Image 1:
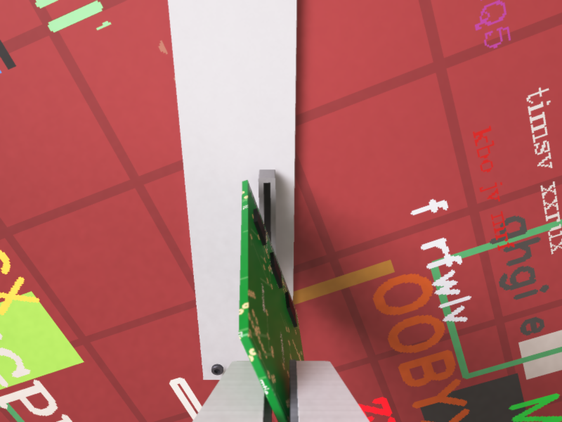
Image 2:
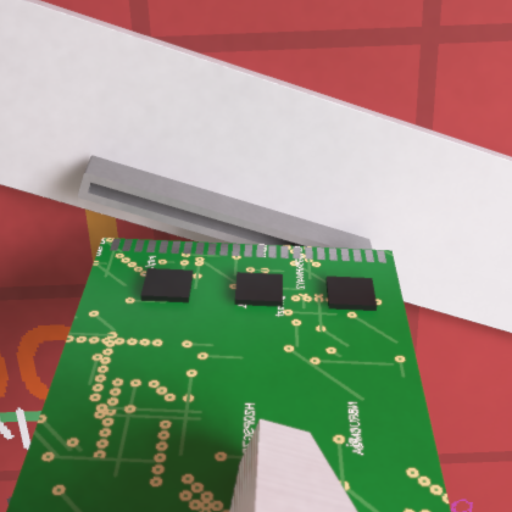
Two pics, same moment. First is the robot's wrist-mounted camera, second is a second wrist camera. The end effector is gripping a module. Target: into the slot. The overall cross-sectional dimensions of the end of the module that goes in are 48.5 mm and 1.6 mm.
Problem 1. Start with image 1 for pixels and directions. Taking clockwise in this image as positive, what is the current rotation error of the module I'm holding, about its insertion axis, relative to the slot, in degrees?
-17.2°
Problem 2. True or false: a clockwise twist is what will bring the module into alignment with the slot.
True
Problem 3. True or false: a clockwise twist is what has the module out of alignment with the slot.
False
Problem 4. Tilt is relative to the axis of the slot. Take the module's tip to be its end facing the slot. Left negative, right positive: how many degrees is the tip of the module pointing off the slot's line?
-3.0°
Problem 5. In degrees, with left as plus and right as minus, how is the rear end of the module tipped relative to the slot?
-3.0°
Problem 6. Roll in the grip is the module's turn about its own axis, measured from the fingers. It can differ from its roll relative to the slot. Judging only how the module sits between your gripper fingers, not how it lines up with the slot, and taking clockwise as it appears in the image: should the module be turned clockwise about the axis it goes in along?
Yes
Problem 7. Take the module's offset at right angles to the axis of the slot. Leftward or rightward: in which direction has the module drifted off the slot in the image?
Rightward
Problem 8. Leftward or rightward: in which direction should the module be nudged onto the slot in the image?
Leftward
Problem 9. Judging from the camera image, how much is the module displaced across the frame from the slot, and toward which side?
1.1 mm toward the right
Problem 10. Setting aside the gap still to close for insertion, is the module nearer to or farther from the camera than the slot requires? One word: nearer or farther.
nearer
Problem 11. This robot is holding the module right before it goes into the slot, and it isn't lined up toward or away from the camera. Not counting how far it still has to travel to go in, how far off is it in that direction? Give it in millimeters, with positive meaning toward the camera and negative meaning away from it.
+3.4 mm
